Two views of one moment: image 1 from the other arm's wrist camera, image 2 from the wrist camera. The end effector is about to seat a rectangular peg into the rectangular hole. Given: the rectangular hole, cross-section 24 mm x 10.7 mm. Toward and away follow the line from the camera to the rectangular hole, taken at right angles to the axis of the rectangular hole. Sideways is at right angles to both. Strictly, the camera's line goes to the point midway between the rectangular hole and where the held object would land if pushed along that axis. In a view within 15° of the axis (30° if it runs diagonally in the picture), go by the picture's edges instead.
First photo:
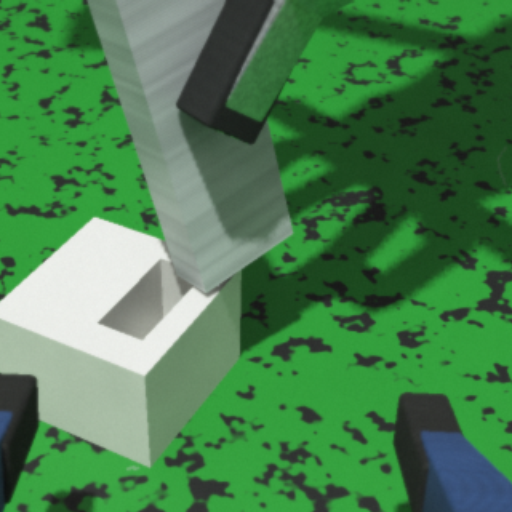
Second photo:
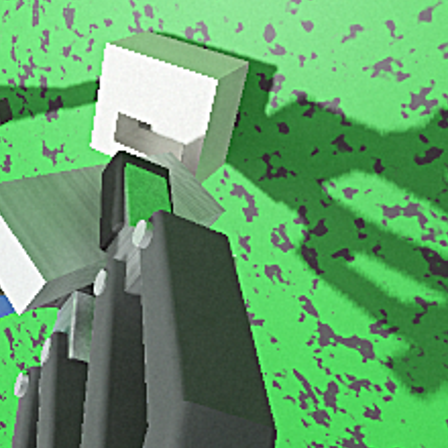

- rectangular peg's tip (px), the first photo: (235, 254)
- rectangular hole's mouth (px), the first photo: (152, 297)
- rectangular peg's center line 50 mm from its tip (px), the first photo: (172, 26)
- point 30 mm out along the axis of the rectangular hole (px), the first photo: (145, 168)
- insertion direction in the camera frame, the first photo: [0.01, 0.72, 0.69]
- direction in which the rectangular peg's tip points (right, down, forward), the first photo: [0.24, 0.71, 0.66]
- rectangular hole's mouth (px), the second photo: (147, 139)
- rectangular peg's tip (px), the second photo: (187, 191)
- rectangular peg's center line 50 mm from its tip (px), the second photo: (83, 223)
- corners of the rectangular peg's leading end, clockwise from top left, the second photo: (171, 151), (225, 210), (204, 233), (152, 174)
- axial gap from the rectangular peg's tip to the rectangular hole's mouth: 2.9 mm
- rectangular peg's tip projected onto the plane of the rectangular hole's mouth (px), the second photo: (191, 188)
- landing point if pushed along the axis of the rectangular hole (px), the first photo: (235, 265)
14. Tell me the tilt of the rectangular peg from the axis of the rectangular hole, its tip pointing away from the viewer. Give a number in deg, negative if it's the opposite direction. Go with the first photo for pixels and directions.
-1
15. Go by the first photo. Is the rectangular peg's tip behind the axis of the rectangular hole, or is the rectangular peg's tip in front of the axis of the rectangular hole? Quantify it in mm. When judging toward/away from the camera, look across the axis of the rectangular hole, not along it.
behind, 10.1 mm
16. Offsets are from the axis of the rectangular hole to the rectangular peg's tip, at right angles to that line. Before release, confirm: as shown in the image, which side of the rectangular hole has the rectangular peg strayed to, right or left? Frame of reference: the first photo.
Right
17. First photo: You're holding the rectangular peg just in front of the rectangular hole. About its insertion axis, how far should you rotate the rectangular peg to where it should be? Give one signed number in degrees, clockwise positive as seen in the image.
-22°
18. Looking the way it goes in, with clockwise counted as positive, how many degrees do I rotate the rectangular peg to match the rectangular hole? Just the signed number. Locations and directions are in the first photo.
-22
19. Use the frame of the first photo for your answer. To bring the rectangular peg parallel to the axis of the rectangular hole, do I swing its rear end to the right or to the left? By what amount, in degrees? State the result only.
right, 13°
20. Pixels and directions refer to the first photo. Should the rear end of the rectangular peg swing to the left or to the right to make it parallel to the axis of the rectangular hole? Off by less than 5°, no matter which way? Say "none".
right
